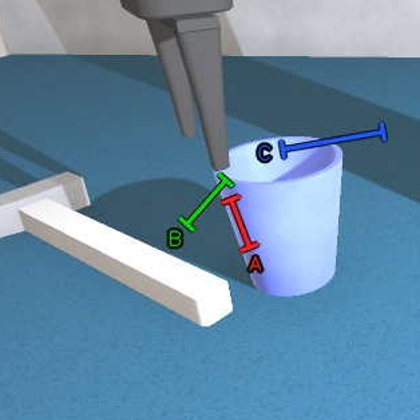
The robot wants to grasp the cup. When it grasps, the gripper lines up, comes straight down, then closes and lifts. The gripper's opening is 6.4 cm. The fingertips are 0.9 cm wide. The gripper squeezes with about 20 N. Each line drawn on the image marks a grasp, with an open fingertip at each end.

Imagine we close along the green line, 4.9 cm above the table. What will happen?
The fingers miss it, and close on air.
